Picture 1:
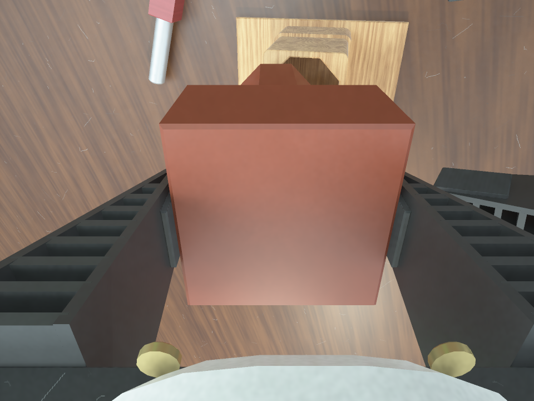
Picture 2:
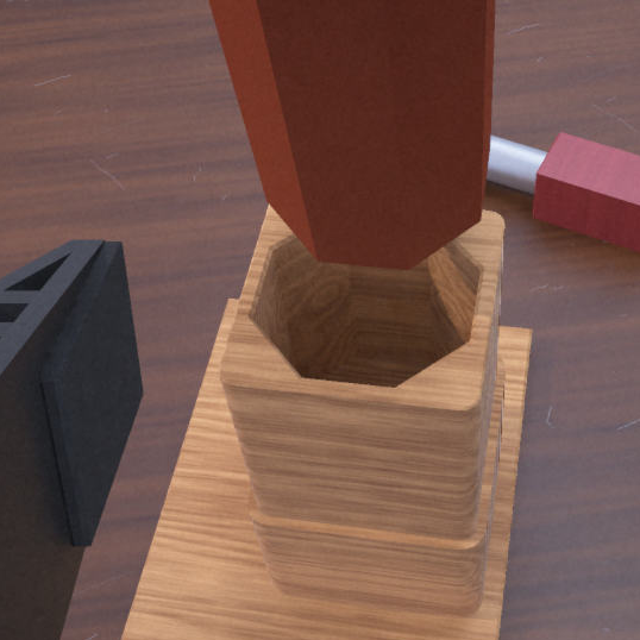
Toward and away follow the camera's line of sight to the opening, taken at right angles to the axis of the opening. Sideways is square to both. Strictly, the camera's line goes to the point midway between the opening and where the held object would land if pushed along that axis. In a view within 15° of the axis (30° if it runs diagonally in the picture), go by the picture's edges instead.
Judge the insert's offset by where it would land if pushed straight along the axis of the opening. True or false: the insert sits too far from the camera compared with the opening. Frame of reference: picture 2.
True

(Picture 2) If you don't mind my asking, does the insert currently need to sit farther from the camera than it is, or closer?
closer

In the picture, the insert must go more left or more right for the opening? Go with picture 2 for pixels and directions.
More left

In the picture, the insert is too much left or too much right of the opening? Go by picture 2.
Too much right

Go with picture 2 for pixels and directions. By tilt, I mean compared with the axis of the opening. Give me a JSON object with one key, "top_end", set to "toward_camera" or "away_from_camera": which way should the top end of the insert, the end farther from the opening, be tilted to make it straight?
{"top_end": "away_from_camera"}

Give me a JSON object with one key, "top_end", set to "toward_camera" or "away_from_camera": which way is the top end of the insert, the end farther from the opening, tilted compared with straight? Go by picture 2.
{"top_end": "toward_camera"}

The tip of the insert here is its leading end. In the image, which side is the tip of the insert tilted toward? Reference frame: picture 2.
Right
